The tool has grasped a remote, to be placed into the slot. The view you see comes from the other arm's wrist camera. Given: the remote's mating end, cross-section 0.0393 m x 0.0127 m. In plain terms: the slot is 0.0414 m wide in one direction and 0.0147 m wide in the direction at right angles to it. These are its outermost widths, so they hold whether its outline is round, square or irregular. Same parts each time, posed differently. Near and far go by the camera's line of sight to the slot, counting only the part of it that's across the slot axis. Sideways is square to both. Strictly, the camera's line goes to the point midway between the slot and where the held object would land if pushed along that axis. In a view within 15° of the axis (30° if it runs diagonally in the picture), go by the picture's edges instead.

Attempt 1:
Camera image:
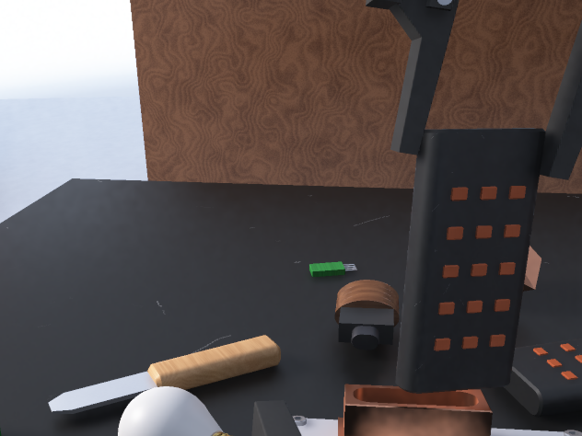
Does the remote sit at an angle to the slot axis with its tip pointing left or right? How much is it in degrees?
Left, 2°
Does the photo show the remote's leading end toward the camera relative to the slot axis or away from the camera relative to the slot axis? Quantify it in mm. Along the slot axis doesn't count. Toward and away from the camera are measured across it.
Toward, 3.8 mm
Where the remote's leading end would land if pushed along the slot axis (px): (450,403)
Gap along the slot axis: 7.0 mm

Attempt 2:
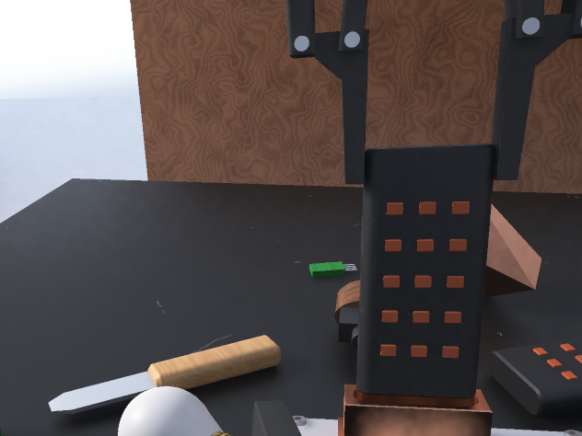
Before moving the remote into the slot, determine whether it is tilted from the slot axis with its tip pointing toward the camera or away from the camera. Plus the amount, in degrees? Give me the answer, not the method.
0°
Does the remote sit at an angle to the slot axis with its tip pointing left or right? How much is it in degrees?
0°
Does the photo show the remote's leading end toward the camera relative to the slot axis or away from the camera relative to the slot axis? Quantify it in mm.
0.0 mm
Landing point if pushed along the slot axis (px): (414,396)
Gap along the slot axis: 2.0 mm

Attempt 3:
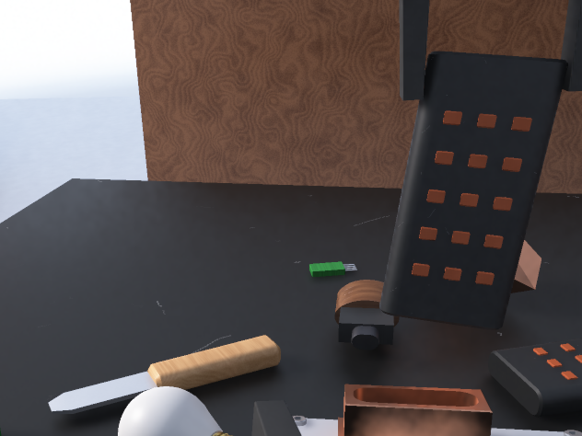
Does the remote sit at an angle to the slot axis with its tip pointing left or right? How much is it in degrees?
Left, 8°
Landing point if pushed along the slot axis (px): (433,397)
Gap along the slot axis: 28.8 mm

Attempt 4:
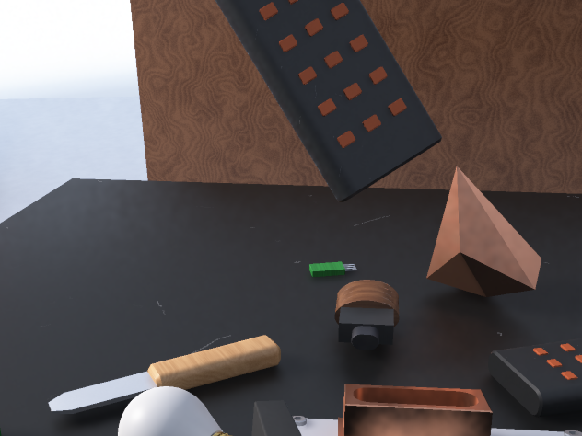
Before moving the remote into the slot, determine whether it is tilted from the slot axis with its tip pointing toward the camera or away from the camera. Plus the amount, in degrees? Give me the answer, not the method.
Toward, 1°
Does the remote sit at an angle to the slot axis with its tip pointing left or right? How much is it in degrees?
Right, 32°
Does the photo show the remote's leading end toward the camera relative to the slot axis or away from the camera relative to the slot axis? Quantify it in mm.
Away, 4.1 mm
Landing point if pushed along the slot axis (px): (381,390)
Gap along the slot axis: 77.8 mm

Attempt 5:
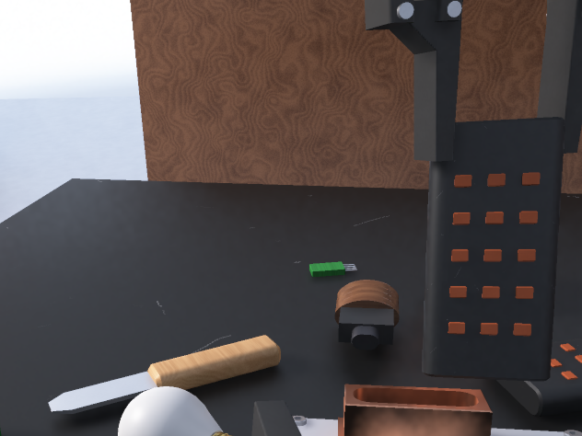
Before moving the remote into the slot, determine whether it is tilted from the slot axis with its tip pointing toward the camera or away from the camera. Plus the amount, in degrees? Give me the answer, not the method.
Toward, 9°
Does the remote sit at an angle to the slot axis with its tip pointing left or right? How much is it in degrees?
Right, 1°
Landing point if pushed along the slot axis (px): (481,401)
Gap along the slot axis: 9.4 mm

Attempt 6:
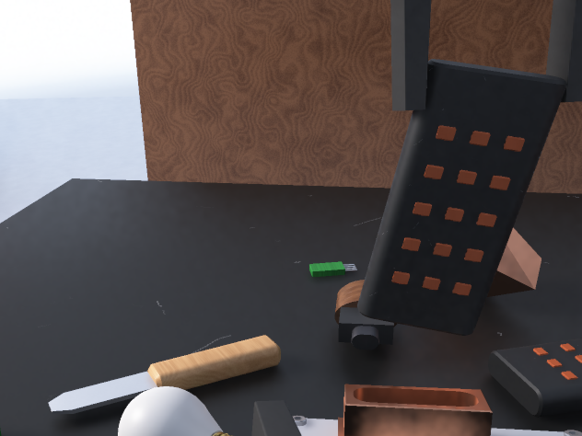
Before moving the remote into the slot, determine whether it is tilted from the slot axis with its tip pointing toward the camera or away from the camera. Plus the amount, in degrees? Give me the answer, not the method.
Away, 9°
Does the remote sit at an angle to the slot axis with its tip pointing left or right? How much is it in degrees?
Left, 13°
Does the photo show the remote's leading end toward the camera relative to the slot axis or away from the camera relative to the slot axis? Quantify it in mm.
Away, 4.1 mm
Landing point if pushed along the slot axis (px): (409,392)
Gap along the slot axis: 26.9 mm

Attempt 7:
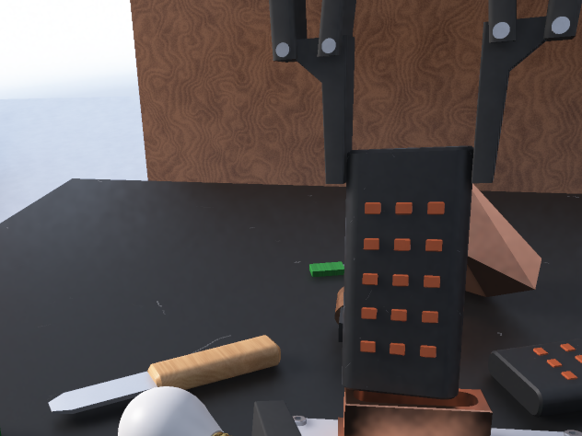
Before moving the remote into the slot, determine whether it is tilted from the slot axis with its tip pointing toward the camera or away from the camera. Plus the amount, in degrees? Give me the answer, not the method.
Toward, 1°
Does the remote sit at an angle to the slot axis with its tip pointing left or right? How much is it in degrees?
0°
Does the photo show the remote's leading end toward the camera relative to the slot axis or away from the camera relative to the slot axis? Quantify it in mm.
Away, 1.7 mm
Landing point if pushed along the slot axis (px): (397,393)
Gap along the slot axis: 1.5 mm

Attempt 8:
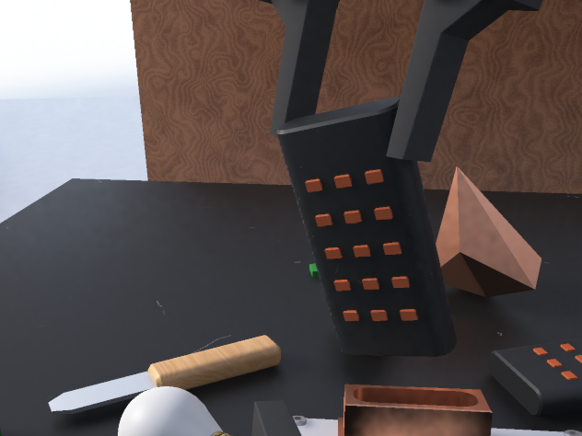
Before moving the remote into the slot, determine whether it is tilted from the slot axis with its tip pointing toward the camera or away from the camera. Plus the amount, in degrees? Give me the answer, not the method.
Away, 15°
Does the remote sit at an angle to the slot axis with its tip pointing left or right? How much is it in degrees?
Right, 14°
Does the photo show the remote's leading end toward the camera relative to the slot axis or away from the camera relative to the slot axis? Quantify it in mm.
Toward, 2.6 mm
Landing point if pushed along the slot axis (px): (394,397)
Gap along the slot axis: 18.8 mm
